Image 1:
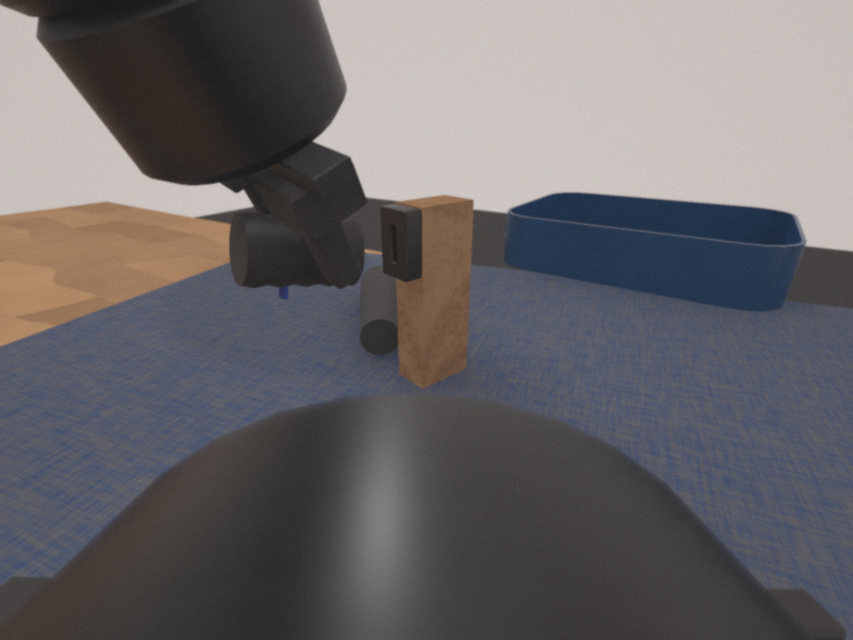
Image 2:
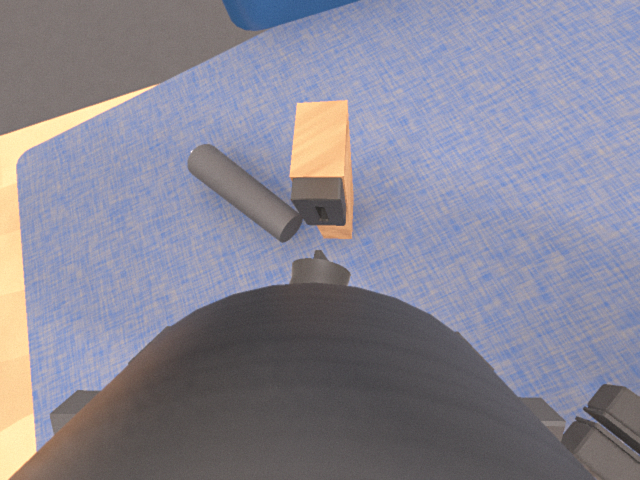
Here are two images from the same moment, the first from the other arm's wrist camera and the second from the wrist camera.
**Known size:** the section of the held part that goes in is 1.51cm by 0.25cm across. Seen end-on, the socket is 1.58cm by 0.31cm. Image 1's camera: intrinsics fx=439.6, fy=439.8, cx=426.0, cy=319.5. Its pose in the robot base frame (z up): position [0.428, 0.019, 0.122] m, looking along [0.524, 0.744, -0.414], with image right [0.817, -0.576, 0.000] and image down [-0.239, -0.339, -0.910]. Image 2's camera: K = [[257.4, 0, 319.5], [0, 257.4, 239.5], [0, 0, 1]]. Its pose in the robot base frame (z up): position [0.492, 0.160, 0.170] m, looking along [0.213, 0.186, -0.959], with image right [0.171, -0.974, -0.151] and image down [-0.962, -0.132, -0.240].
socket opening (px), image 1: [393, 244]
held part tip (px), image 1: [362, 253]
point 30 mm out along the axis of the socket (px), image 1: [332, 257]
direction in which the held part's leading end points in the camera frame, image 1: [0.77, -0.07, 0.63]
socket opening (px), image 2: [321, 214]
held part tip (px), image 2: [323, 257]
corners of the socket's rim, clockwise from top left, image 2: [314, 207], [322, 207], [327, 220], [320, 220]
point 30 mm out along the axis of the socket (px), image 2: [316, 290]
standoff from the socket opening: 17 mm
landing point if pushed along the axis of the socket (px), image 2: [326, 214]
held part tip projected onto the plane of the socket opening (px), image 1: [396, 246]
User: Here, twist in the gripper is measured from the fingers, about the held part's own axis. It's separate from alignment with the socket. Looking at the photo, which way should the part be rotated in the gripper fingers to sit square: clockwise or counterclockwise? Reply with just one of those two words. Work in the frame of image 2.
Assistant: clockwise
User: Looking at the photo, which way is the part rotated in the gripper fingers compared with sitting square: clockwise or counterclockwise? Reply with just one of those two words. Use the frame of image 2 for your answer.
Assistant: counterclockwise
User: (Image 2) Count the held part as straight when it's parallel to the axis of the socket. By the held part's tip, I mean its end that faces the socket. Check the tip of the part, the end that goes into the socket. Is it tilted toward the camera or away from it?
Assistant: Away from it
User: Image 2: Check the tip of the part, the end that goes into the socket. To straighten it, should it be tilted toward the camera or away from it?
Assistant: Toward the camera
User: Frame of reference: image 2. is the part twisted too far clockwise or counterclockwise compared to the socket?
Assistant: counterclockwise
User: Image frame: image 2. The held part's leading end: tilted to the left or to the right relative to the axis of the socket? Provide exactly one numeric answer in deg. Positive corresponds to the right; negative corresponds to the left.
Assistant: 5
